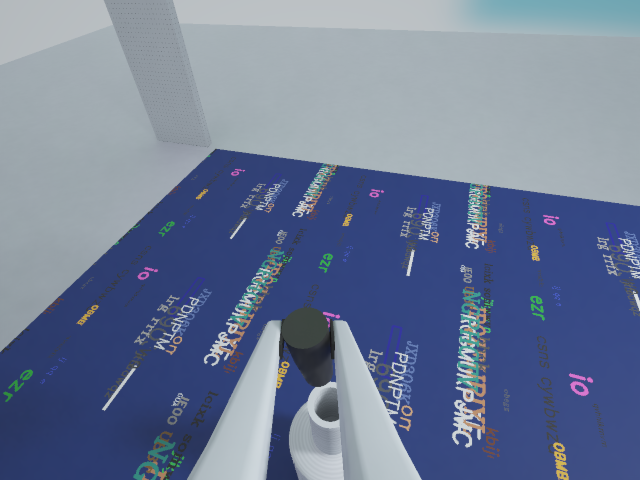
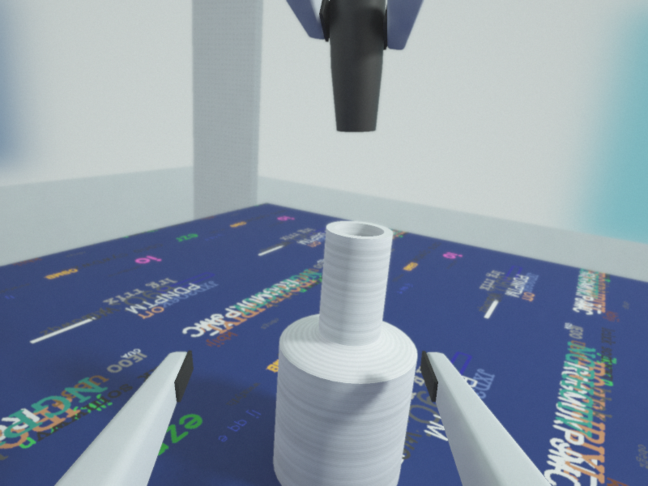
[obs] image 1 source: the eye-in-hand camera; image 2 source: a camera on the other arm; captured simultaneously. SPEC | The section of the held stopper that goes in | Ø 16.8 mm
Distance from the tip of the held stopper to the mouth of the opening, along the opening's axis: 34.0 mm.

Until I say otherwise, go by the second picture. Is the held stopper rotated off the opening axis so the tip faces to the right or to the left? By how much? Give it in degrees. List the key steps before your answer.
Tip at (356, 130)
30 mm back along its center line: (356, 33)
If it were straight, that would be at (365, 33)
The difference has a component of 8.1 px to the left
At about 3.16 px/mm, that's 8.1 / 3.16 = 2.6 mm
Its upper end leans asin(2.6 / 30) = 5° that way, so its tip points to the right
Answer: Right, 5 degrees

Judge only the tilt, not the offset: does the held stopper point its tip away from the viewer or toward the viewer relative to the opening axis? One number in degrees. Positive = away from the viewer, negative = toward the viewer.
2
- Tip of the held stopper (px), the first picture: (318, 372)
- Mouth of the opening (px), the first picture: (330, 403)
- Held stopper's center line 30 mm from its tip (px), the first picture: (308, 339)
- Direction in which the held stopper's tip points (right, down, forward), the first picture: [0.13, 0.70, 0.70]
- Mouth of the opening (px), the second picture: (359, 229)
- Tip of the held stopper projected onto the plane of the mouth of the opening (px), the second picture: (347, 228)
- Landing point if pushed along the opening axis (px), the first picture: (321, 404)

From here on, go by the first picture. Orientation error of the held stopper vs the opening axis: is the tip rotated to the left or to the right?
Right
